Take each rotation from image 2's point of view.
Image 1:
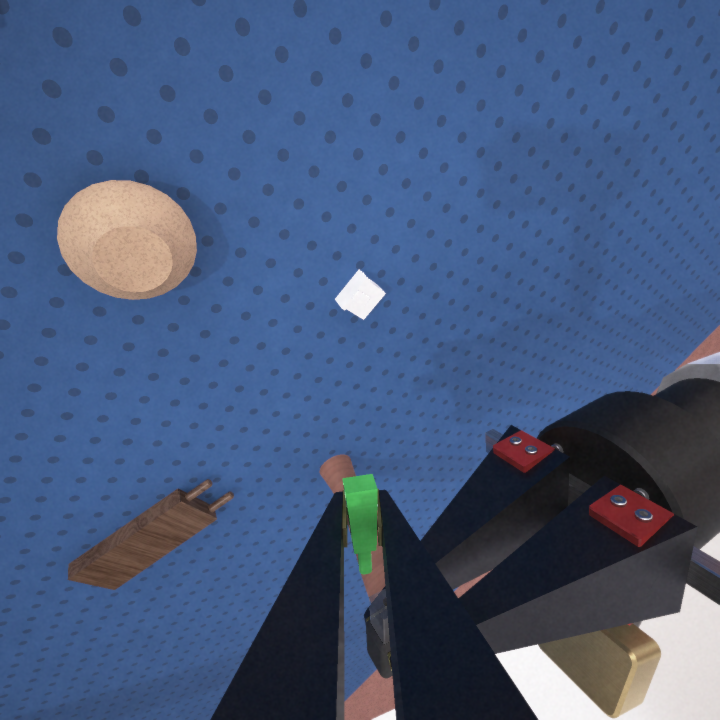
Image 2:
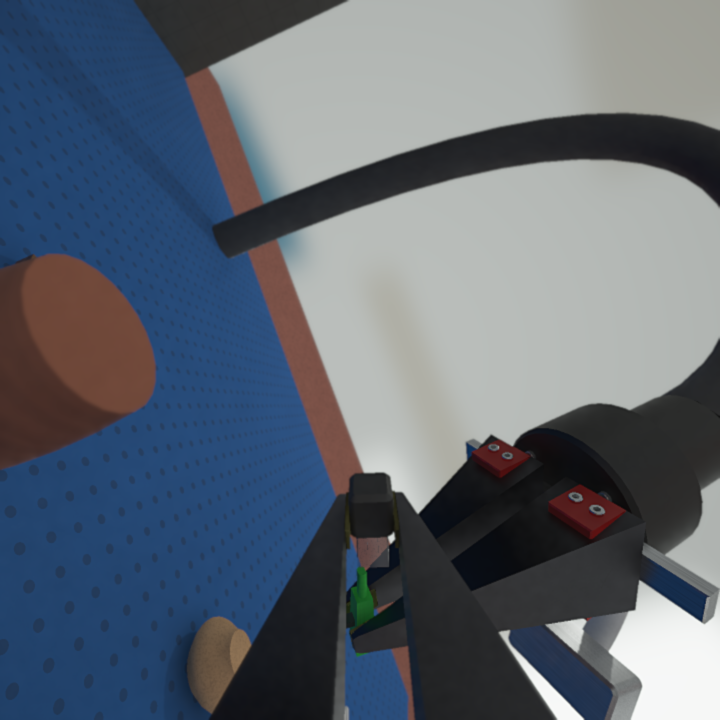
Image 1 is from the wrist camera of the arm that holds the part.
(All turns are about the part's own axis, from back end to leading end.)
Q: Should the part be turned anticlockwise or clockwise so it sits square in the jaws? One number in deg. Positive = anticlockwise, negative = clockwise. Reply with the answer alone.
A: 8
